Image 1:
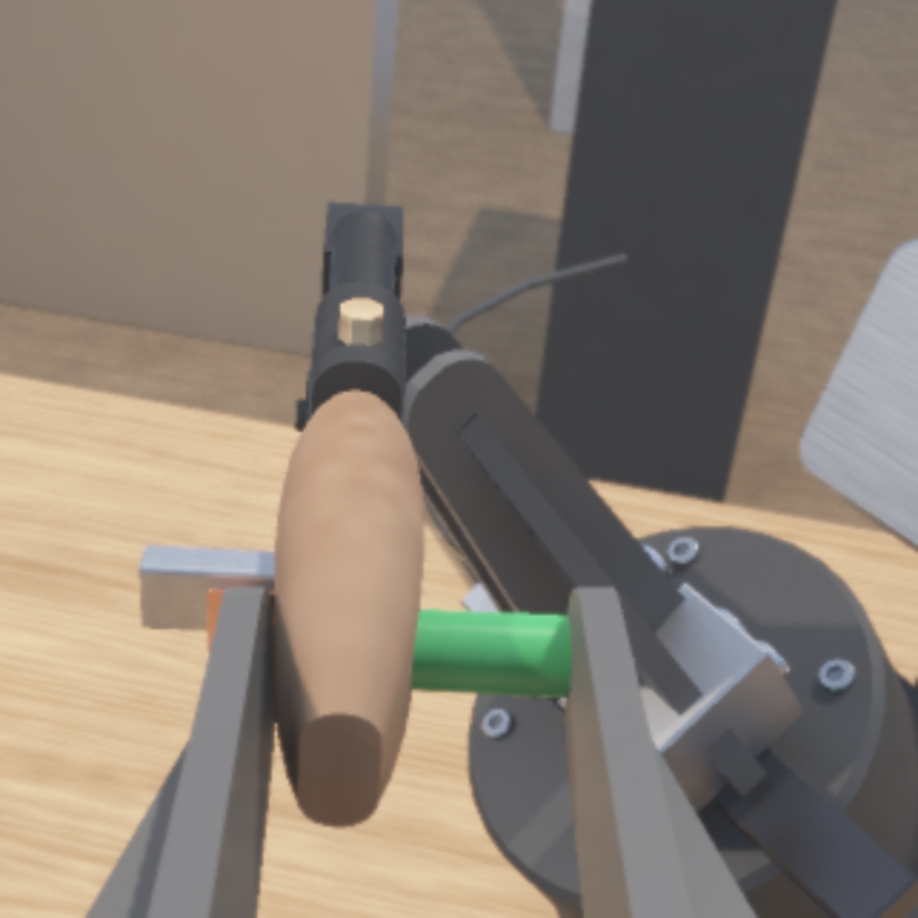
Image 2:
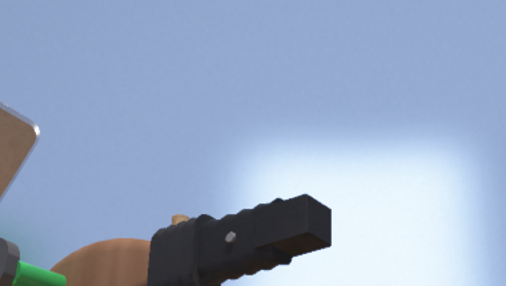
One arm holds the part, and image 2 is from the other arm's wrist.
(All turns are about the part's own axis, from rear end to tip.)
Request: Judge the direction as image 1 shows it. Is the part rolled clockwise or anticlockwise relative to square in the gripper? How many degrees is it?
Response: clockwise, 4.1°
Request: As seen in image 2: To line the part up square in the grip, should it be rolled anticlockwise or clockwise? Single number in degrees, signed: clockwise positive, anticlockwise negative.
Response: 4.1
